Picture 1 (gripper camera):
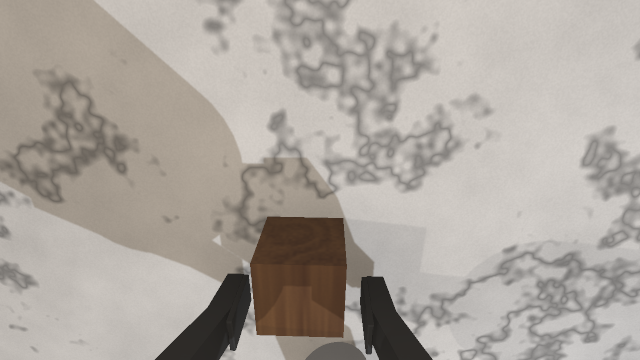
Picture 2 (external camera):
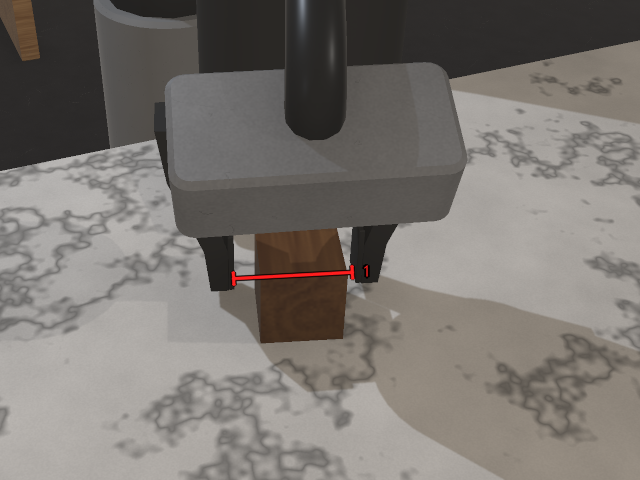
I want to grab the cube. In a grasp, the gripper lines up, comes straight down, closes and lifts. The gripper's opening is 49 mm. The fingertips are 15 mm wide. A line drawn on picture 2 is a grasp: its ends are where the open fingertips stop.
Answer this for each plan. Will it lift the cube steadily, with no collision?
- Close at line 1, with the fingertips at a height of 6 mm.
Yes.
